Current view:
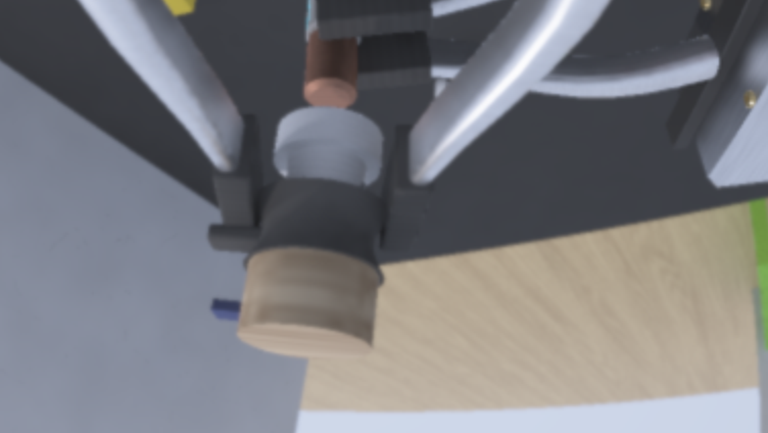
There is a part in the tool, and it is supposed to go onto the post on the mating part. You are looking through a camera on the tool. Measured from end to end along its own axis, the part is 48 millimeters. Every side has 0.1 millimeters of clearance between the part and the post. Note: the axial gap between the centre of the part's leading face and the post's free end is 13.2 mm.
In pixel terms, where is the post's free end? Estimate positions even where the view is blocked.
(329,99)
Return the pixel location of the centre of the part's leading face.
(330,134)
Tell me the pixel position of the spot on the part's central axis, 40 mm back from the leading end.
(309,305)
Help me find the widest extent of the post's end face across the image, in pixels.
41 px
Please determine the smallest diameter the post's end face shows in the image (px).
24 px
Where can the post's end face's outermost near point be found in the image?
(330,86)
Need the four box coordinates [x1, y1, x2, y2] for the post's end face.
[309, 86, 350, 110]
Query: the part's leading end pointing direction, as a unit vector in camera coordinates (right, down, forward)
[0.15, -0.87, 0.47]
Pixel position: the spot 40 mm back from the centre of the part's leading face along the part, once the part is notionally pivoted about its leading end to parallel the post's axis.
(318,304)
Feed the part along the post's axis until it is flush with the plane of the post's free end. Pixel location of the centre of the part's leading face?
(333,88)
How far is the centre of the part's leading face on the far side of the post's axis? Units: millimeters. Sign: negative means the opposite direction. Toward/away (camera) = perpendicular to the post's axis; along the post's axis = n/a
-4.4
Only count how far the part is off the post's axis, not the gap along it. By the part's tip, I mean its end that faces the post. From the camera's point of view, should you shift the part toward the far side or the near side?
The far side
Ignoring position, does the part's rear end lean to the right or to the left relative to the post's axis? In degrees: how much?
Left, 2.7°
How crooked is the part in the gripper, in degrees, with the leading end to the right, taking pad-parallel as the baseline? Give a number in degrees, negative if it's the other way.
2.6
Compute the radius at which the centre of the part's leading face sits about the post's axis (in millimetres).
4.5 mm
